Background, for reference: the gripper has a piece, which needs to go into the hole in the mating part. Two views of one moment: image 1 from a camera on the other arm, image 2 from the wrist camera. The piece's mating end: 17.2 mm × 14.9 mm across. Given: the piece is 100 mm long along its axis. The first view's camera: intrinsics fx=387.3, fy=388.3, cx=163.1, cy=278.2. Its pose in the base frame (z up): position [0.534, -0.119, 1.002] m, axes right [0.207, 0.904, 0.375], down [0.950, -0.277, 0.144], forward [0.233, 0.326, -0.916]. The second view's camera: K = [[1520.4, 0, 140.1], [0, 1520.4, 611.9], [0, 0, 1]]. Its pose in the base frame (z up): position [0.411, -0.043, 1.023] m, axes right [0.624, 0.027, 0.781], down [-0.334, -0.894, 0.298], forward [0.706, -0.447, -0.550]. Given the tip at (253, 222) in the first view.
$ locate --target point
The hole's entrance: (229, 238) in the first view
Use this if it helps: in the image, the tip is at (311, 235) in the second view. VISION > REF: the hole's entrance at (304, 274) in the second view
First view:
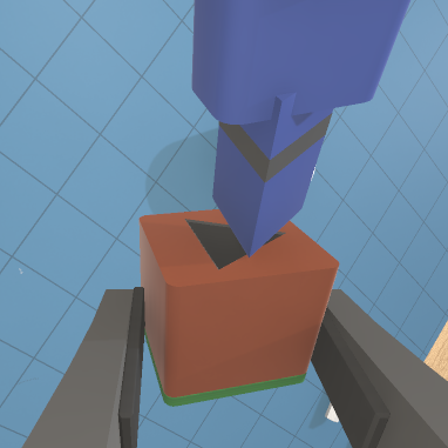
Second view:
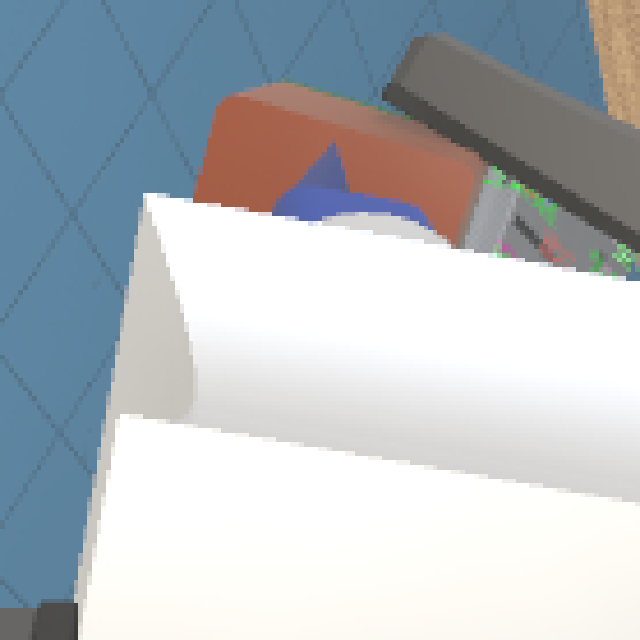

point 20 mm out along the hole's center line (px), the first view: (242, 126)
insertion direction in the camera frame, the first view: [-0.01, 0.84, 0.55]
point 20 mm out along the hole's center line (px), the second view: (266, 310)
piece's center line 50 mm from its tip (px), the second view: (352, 448)
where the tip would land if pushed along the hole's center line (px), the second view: (316, 231)
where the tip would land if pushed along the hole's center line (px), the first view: (251, 235)

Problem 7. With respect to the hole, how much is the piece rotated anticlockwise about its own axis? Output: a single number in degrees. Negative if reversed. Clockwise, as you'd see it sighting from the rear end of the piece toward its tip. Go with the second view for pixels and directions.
3

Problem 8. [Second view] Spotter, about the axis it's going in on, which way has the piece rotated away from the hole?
Counterclockwise

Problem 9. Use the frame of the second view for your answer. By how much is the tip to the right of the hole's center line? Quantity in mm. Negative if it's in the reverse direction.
1.0

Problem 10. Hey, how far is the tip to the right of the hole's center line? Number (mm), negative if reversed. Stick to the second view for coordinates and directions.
1.0

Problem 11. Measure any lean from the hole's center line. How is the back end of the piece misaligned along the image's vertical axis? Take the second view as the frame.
Tilted down

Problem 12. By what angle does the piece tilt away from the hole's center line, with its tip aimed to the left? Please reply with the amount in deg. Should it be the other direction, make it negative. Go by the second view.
14

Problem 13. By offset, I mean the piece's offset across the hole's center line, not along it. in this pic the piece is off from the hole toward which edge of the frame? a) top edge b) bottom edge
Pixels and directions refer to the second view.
a

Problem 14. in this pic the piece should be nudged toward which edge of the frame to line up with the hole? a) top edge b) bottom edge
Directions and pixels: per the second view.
b

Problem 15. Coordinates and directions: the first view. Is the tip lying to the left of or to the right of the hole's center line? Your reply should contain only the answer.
right

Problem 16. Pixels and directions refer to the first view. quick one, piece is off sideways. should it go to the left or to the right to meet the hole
to the left
